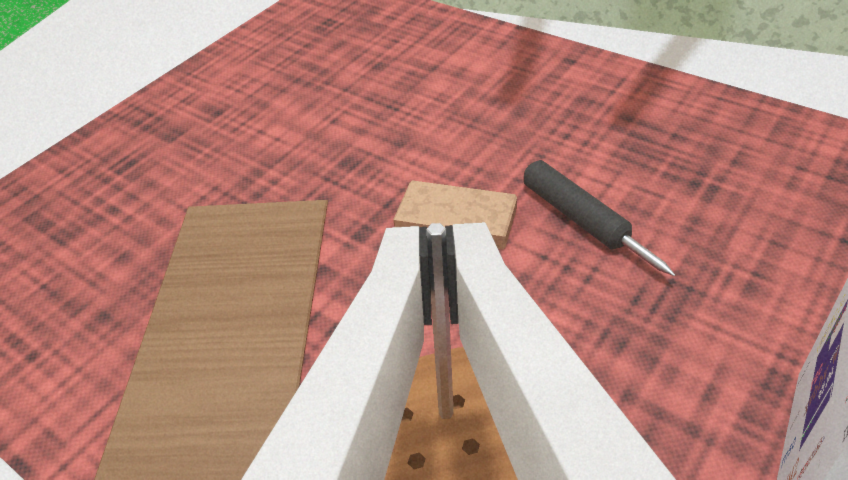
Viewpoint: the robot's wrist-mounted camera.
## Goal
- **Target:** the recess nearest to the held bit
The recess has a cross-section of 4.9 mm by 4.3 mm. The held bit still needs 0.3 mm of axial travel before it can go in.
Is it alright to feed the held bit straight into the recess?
No. Tilt the held bit's top 3° toward the viewer, pivoting on its lower end. Roll it 12° anticlockwise, as seen from its top. Move the held bit 3.2 mm to the right and 3.6 mm away from the viewer. Then slide it straight in.
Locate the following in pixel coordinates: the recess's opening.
(456, 401)
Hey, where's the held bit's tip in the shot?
(446, 413)
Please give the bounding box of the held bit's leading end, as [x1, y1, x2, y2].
[439, 408, 453, 419]
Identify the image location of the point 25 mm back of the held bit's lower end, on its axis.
(442, 355)
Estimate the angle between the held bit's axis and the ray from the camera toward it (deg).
34
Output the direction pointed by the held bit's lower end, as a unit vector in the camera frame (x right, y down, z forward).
[0.05, 0.74, 0.68]
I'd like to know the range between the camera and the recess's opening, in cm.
20.6 cm
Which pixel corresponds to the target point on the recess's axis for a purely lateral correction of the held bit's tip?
(456, 401)
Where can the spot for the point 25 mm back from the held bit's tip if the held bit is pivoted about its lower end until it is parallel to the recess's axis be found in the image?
(440, 360)
